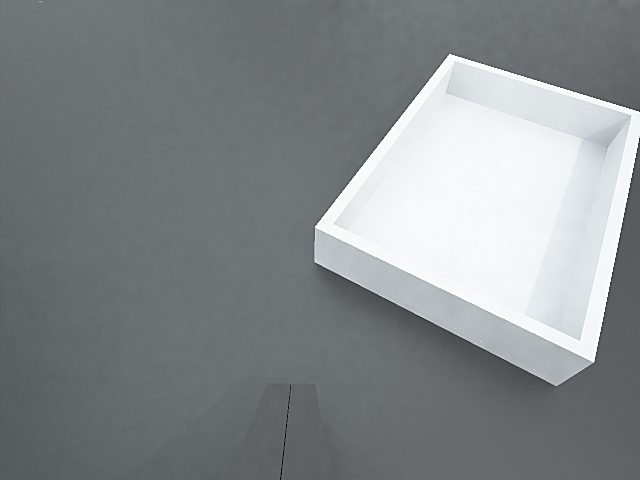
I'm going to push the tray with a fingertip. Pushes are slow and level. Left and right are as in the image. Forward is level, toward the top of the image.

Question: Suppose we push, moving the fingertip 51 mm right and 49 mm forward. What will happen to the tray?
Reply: It slides along with almost no turn.

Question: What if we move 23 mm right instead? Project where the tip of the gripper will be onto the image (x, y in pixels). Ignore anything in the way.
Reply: (379, 407)

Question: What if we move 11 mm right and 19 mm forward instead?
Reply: (332, 337)

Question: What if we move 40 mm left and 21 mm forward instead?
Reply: (154, 331)

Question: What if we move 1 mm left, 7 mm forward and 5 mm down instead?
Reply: (291, 385)

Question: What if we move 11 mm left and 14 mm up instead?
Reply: (241, 390)

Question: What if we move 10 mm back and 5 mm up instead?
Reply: (288, 446)
